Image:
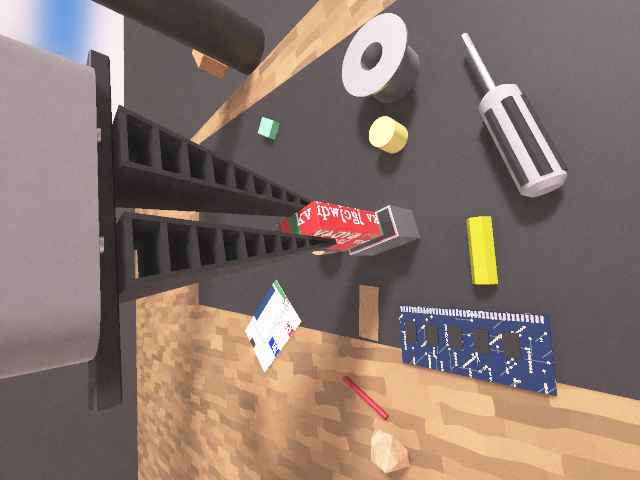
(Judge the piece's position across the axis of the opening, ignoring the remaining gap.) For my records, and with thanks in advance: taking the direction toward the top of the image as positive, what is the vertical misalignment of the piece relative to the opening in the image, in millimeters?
-1.5 mm

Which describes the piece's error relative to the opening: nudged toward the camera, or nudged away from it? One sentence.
It's nudged away from the camera.
